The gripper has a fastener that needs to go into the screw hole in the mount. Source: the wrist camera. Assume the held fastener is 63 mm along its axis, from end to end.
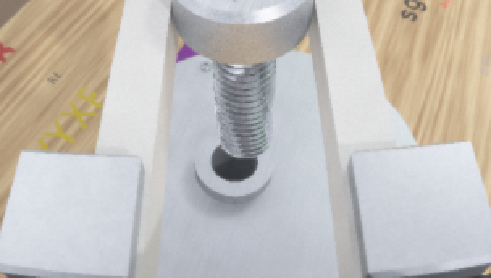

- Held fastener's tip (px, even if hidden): [245, 136]
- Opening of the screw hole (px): [234, 161]
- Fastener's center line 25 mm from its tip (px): [244, 83]
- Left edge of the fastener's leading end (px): [220, 135]
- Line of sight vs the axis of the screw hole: 29°
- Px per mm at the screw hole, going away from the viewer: 2.4
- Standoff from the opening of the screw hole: 40 mm
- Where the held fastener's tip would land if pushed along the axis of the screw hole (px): [238, 195]
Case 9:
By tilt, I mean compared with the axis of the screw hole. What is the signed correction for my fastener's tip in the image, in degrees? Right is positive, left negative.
-4°
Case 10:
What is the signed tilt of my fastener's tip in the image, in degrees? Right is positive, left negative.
4°
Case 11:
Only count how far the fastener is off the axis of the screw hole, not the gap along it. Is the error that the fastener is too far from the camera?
No
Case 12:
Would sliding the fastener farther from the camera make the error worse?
No
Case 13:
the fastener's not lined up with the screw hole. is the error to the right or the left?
to the right
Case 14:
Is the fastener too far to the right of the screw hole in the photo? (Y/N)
Y
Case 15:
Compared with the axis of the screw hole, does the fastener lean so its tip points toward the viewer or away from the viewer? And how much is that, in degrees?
Toward, 1°
